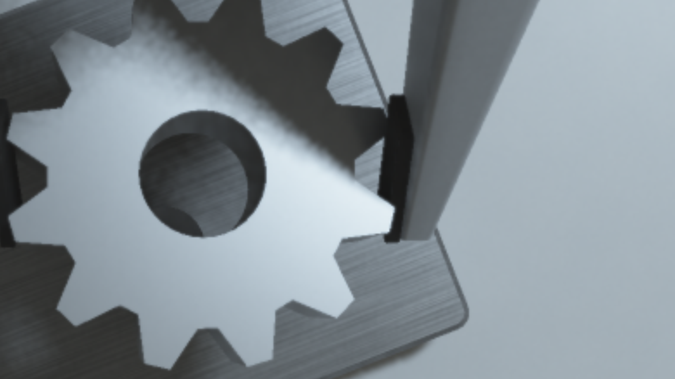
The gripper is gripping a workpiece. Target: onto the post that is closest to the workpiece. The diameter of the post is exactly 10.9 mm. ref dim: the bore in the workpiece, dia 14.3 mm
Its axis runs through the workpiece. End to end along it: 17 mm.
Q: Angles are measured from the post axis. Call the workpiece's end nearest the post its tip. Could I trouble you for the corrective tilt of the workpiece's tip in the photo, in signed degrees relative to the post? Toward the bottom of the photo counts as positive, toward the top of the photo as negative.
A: -3°
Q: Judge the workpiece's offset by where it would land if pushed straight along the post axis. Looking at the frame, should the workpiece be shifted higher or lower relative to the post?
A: Lower
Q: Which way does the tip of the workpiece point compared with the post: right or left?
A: Left
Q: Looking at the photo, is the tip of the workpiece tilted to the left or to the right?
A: To the left.
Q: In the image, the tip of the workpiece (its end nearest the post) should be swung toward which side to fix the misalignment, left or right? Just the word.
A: right
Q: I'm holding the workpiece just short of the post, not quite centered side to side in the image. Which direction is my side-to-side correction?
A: Leftward.
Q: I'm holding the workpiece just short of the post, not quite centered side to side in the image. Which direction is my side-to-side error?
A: Rightward.
